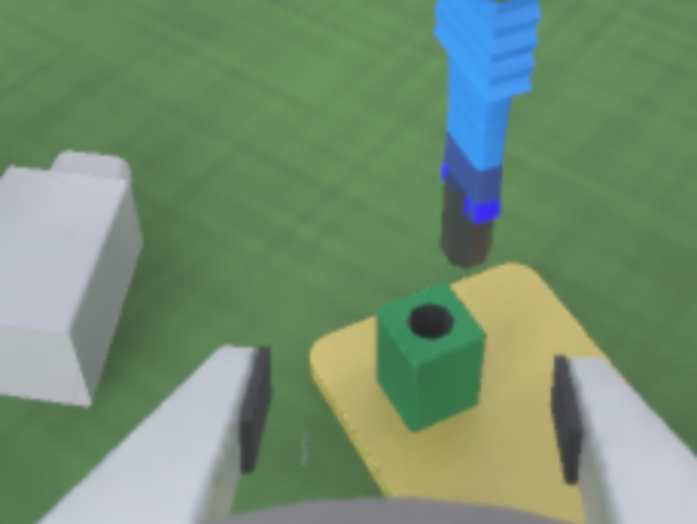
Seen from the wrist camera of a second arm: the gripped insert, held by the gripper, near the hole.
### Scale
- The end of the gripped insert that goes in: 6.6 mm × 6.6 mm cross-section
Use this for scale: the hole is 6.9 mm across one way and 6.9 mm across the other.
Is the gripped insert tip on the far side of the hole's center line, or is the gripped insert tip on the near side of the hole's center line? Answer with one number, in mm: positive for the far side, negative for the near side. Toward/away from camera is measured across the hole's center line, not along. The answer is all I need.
-1.6
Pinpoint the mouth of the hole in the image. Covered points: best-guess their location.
[430, 321]
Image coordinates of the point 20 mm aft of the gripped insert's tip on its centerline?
[474, 144]
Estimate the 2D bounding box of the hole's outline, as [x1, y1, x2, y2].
[406, 303, 454, 340]
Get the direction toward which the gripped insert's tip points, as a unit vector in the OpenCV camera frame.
[-0.01, 0.65, 0.76]
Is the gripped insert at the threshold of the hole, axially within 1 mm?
no
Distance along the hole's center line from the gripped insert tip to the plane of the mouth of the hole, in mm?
17.0 mm
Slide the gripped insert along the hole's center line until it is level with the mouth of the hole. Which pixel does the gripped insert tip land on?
[458, 331]
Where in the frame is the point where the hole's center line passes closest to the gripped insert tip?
[434, 243]
